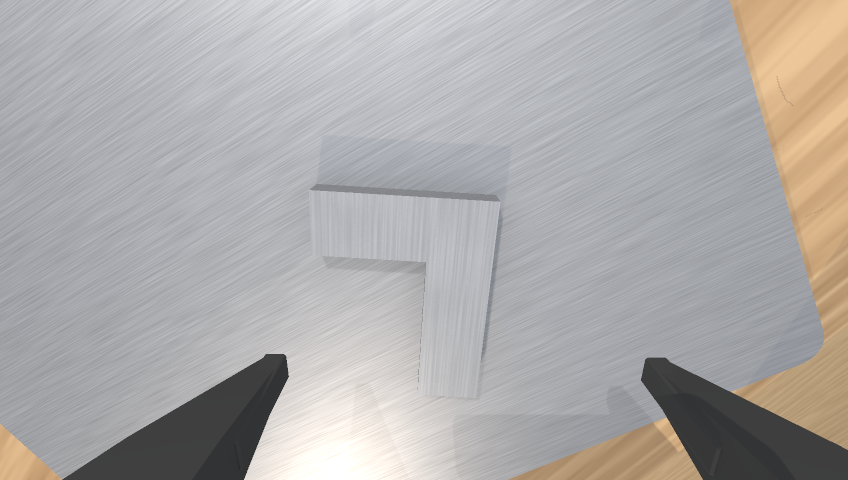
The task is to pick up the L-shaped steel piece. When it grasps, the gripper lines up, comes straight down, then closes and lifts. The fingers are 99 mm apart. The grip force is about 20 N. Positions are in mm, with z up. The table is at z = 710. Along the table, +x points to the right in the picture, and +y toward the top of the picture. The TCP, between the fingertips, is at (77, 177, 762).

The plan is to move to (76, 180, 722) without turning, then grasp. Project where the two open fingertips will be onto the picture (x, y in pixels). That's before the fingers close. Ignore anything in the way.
(319, 293) and (588, 295)

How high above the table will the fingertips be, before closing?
12 mm

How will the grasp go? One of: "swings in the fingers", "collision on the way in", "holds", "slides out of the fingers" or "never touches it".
never touches it
